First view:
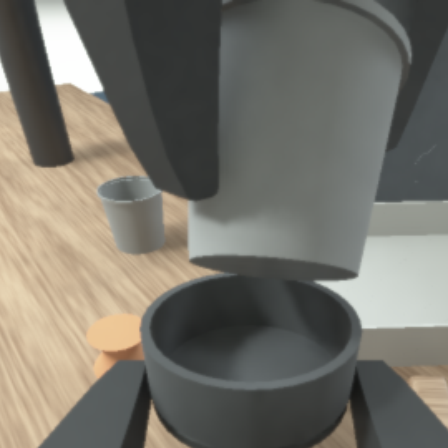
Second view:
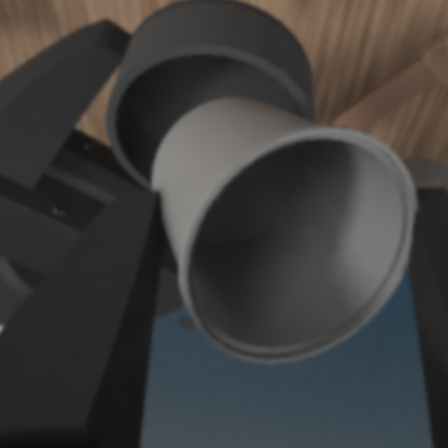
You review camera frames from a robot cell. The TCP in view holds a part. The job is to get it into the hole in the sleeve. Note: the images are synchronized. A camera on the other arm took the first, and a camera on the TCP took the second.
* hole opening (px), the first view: [250, 319]
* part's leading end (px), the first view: [273, 270]
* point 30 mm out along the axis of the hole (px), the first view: [251, 196]
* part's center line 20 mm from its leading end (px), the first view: [281, 182]
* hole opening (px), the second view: [212, 139]
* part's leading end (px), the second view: [230, 176]
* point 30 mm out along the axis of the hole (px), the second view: [203, 222]
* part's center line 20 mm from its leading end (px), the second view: [260, 206]
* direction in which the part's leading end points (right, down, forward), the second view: [-0.41, -0.43, 0.80]
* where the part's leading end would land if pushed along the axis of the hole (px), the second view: [232, 144]
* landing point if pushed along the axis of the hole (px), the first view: [271, 314]
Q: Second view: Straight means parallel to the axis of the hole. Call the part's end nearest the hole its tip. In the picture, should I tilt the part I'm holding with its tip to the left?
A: No
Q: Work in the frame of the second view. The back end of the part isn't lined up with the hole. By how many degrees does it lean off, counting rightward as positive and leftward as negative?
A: +21°
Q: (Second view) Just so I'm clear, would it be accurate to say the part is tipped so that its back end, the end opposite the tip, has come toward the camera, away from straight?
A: Yes
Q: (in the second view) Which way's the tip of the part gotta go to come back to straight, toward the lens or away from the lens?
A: Toward
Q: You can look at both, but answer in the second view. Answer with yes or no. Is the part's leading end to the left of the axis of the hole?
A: no
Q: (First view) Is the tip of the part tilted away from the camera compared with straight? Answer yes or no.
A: no
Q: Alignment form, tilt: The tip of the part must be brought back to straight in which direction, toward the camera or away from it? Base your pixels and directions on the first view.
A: The tip must be brought back 32° away from the camera.
